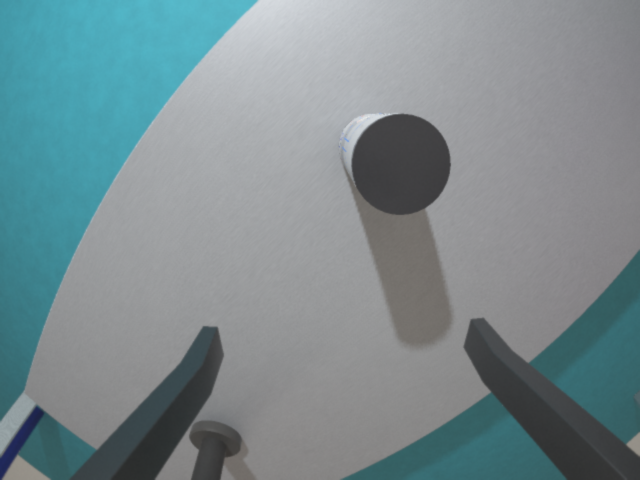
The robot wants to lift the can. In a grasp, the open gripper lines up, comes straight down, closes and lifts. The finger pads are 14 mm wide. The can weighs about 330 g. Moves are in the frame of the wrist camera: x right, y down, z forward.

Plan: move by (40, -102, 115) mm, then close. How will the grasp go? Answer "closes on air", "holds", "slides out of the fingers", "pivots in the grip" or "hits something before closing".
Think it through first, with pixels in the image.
Open fingertips: (326, 146) and (447, 149)
Their height above the table: 92 mm
Way in: clear.
The fingers overlap it by 30 mm from their tips.
Width at the pads: 65 mm
Once gripped, the pads press on it about 5° from head-on.
Weight: about 330 g
Center of mass: (384, 154), 8 mm horizontally from the middle of where it's gripped
The pads can hold that.
Answer: holds

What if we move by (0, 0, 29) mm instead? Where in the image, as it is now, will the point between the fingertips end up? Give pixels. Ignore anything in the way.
(342, 322)

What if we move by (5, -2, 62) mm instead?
(348, 302)

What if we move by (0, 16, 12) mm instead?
(345, 370)
